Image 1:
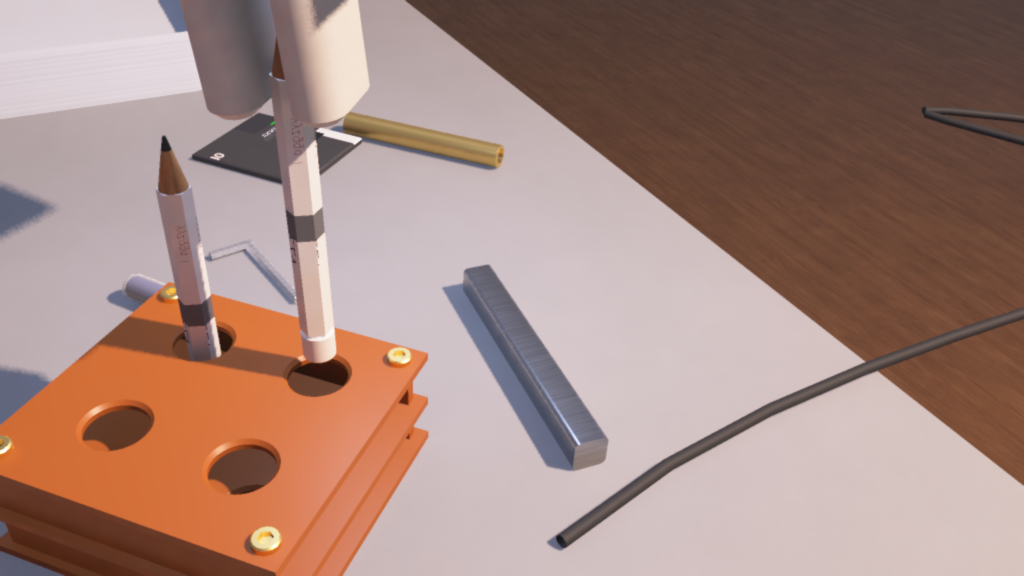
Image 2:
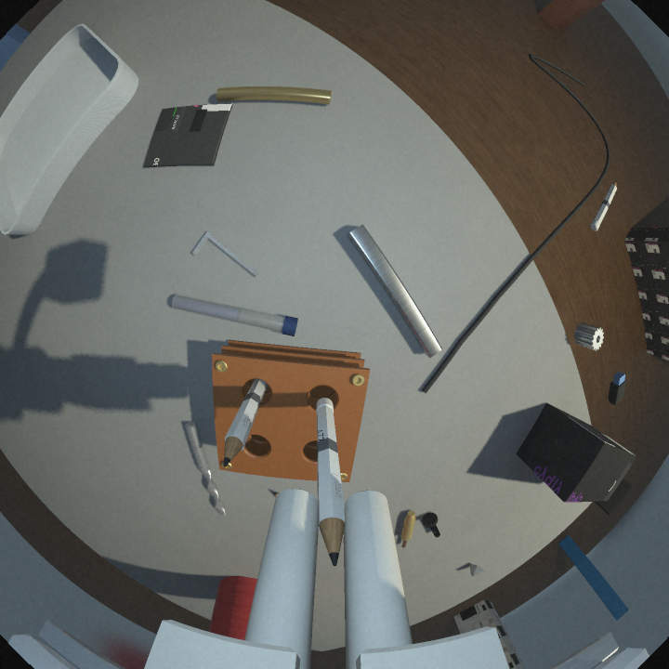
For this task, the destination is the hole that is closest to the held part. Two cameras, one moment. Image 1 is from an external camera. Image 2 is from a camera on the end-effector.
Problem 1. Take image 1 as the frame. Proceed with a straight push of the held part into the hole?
Yes. It's lined up and straight, so guide it straight in.
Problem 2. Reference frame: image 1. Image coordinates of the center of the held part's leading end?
(320, 355)
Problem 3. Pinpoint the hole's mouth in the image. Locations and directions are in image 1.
(317, 373)
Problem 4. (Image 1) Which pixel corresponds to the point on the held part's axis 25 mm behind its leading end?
(310, 272)
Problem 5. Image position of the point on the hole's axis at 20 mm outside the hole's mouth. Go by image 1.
(311, 310)
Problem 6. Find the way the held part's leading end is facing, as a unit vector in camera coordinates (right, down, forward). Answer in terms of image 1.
[-0.03, 0.81, 0.58]
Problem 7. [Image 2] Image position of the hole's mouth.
(322, 399)
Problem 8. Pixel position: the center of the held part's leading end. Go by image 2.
(324, 404)
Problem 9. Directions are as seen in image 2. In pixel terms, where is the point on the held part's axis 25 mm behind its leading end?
(326, 431)
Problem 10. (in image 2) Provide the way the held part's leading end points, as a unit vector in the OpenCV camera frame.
[-0.06, -0.23, 0.97]
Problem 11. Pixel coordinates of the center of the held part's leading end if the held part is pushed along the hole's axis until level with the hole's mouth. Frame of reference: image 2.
(324, 398)
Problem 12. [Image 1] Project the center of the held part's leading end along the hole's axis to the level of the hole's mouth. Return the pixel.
(321, 373)
